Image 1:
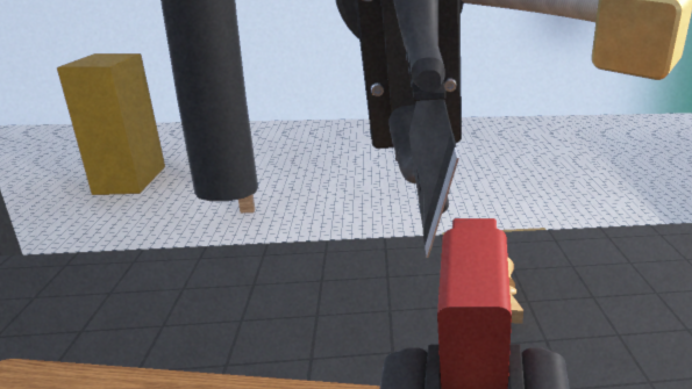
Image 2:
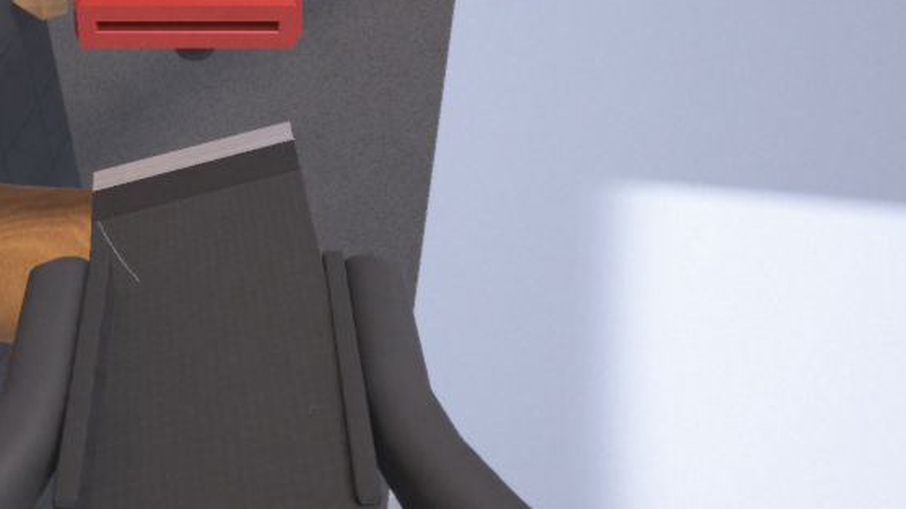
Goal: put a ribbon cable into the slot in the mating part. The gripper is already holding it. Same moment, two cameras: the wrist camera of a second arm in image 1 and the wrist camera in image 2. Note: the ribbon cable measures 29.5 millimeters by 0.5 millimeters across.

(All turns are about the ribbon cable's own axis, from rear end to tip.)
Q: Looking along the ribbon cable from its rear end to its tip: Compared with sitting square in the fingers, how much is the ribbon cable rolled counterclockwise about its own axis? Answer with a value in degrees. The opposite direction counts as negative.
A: 15

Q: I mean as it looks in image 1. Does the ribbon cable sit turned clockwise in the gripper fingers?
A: Yes

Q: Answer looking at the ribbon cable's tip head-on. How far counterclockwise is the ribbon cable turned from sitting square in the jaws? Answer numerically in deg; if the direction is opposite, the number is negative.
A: -15

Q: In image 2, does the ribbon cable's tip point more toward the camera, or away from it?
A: Away
